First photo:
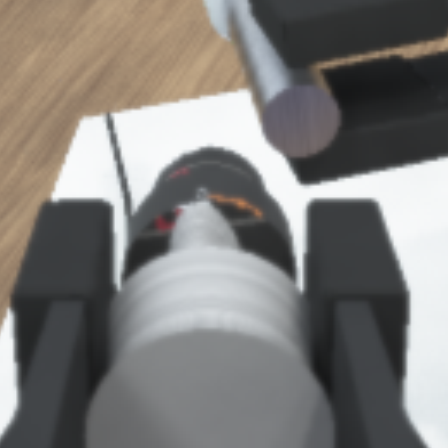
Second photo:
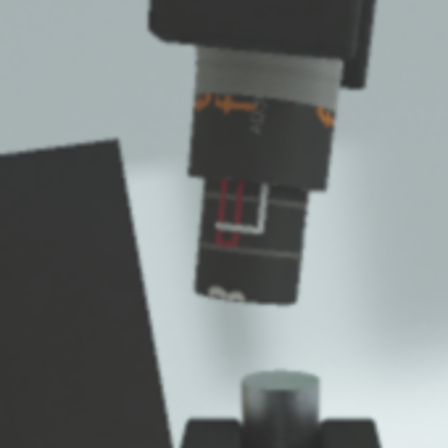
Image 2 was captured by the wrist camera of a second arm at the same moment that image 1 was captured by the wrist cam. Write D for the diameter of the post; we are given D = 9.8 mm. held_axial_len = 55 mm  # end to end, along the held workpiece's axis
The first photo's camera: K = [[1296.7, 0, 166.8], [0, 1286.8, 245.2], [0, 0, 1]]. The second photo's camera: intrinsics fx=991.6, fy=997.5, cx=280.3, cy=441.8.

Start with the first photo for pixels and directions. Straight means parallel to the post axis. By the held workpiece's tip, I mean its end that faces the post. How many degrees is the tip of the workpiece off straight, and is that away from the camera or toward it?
7°, away from the camera
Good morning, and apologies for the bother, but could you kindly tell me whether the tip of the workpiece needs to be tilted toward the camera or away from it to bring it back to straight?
Toward
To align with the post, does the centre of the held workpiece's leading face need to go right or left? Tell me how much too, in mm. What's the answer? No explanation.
right, 13.4 mm
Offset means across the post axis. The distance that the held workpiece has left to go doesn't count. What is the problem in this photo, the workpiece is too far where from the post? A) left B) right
A
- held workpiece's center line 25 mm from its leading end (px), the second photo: (265, 101)
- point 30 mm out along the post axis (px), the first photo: (346, 234)
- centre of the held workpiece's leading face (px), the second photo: (245, 298)
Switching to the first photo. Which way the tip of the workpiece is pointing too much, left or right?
It points too much to the right.
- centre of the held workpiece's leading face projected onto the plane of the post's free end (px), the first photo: (203, 172)
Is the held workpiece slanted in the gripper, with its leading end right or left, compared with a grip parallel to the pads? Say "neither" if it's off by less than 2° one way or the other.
neither
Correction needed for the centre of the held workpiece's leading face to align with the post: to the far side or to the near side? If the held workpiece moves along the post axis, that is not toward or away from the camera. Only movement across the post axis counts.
near side
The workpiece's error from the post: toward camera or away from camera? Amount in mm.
Away from camera, 2.7 mm.
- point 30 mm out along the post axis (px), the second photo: (280, 122)
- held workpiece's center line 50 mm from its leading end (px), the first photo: (209, 409)
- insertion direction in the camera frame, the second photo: [0.00, 0.95, 0.30]
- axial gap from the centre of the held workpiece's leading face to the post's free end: 7.9 mm
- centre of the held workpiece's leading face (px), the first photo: (209, 200)
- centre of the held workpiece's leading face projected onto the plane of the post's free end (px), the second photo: (246, 356)
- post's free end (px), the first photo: (300, 121)
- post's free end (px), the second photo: (280, 379)
